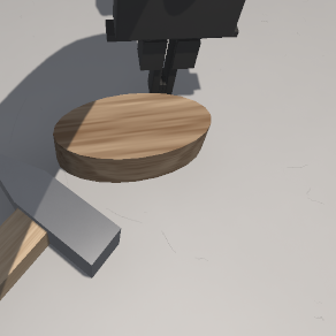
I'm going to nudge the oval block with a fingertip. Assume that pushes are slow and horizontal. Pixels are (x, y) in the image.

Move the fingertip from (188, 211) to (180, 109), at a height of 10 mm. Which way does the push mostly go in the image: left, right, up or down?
up

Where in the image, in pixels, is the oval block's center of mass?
(131, 137)

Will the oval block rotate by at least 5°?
Yes
